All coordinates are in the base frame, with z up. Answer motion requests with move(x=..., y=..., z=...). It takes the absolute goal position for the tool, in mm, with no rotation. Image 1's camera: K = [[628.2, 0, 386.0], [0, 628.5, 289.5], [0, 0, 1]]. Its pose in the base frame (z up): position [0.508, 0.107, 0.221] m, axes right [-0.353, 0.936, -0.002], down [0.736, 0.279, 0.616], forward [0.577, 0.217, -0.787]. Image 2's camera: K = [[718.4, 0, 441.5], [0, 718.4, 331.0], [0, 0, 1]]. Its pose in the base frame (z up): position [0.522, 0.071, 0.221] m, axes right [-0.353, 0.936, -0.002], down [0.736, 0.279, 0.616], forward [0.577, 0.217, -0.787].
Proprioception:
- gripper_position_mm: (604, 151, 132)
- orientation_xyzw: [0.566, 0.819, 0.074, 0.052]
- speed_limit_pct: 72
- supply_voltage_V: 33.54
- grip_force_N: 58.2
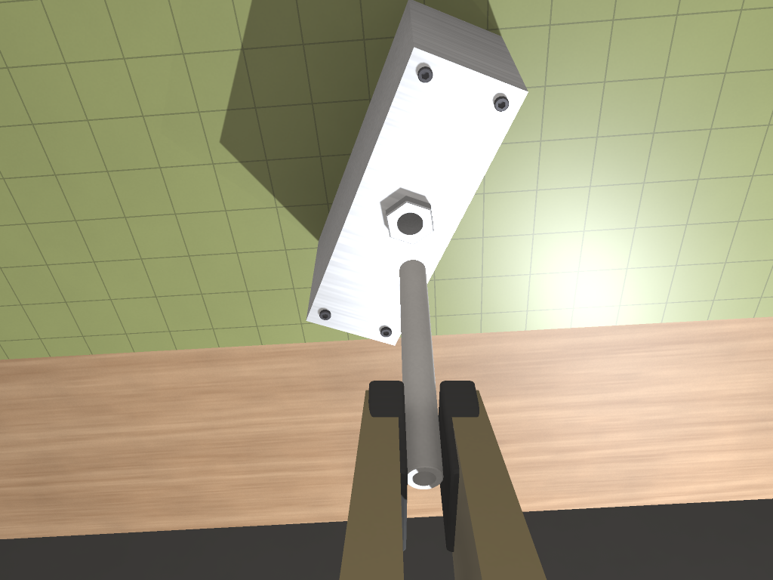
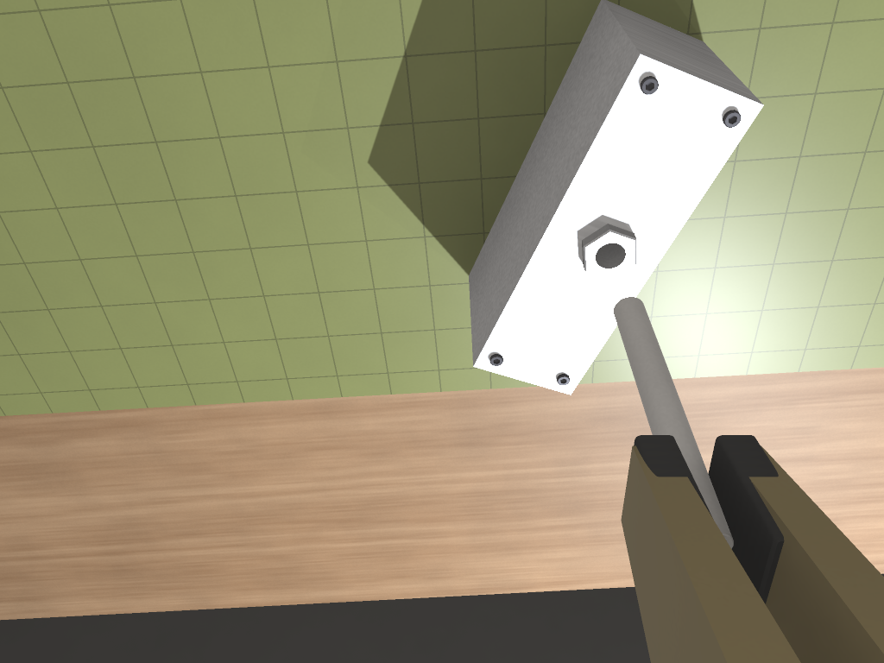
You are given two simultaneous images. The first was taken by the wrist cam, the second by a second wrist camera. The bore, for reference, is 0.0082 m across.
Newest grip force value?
58.2 N
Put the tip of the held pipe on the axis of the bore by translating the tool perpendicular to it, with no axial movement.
move(x=604, y=151, z=132)
